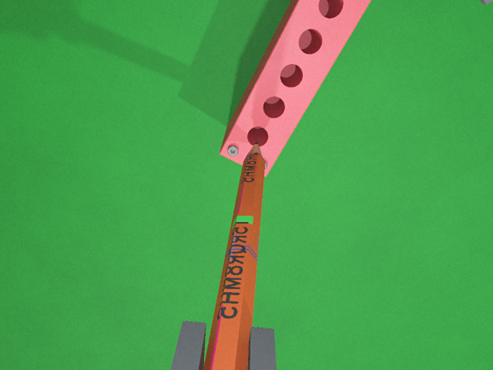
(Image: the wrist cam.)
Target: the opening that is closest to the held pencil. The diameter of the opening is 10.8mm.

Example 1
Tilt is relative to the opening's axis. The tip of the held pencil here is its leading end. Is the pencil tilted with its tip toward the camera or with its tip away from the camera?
It's tilted 7° with its tip toward the camera.
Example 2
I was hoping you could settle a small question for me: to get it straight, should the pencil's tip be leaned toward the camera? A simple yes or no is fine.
No
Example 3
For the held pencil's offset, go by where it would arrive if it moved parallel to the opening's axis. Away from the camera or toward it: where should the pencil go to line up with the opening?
Toward it
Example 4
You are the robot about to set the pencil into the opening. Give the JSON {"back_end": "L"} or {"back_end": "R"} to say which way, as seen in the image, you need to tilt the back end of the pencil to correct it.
{"back_end": "R"}
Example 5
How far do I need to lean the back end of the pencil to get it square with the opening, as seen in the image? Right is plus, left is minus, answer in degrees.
4°
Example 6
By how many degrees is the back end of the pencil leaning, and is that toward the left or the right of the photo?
4°, toward the left.
